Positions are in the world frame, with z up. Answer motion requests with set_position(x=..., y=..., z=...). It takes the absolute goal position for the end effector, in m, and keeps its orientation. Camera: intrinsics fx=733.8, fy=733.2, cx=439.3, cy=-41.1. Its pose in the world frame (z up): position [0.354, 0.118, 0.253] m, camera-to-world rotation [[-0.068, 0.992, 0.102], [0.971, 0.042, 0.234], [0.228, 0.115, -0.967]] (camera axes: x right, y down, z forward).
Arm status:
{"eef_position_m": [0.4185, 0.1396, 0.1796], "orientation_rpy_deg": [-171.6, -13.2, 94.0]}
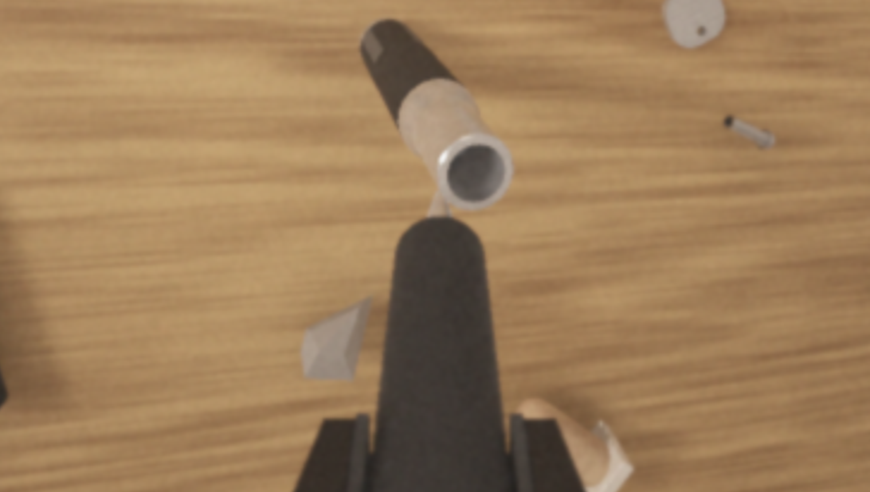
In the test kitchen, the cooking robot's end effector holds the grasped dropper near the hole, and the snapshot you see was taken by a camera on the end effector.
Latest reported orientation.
[-171.6, -13.2, 94.0]
